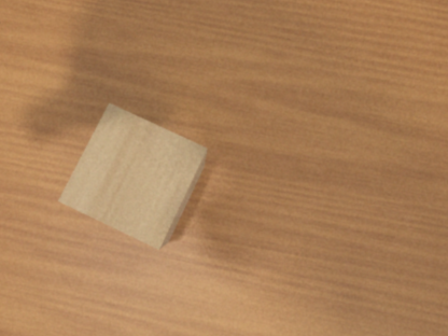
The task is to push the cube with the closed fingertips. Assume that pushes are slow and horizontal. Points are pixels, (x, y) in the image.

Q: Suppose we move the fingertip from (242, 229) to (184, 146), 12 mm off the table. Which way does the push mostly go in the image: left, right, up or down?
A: up

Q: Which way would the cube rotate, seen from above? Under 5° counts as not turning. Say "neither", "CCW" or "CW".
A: CCW
